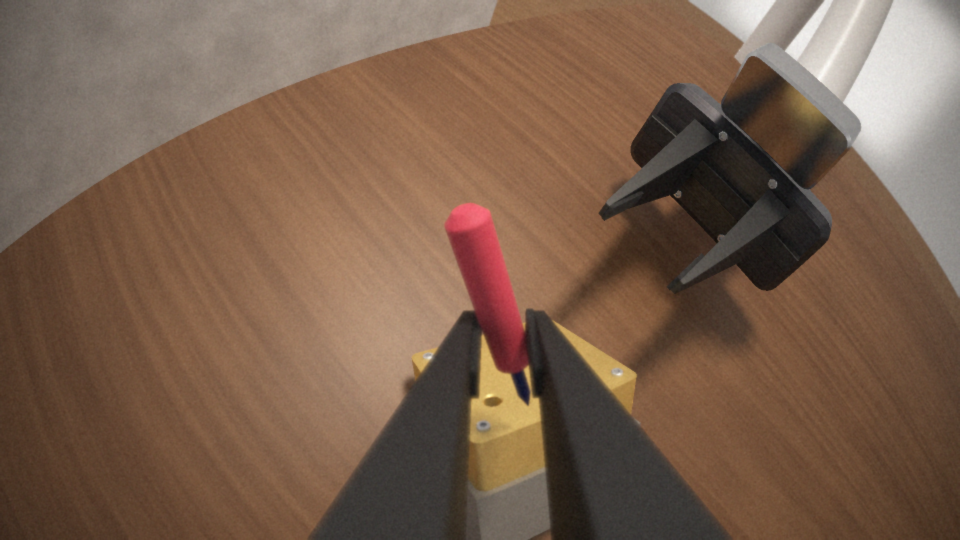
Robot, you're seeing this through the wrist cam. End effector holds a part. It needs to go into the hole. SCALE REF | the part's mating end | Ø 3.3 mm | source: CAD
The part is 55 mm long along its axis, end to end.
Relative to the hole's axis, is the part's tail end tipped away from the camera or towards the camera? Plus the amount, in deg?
Towards, 13°

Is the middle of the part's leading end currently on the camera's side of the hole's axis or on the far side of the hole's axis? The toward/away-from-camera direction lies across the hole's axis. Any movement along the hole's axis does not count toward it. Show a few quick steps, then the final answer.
Tip at [528, 405], hole at [492, 400]
Gap along the axis ≈ 9.9 mm
Pushed straight in, it lands at [528, 434]
Its miss has a component of 35.6 px towards the camera
Scale that way ≈ 2.21 px/mm
Offset = 35.6 / 2.21 = 16.1 mm
Answer: Camera's side

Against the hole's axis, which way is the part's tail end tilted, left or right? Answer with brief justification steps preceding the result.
Tip at [528, 405]
50 mm back along its center line: [471, 233]
If it were straight, that would be at [523, 206]
The difference has a component of 52.5 px left
At about 5.17 px/mm, that's 52.5 / 5.17 = 10.2 mm
Its tail end leans asin(10.2 / 50) = 12° that way, so its tip points right
Answer: Left

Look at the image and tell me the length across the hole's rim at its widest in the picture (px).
18 px

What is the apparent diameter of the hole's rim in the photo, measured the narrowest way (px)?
11 px

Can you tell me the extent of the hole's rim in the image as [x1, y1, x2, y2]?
[483, 395, 501, 405]

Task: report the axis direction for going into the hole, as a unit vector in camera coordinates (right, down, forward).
[0.05, 0.94, 0.32]

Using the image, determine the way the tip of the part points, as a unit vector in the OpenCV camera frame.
[0.25, 0.82, 0.52]

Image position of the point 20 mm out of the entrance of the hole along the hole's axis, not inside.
[488, 341]

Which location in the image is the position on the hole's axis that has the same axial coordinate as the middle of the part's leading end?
[490, 372]
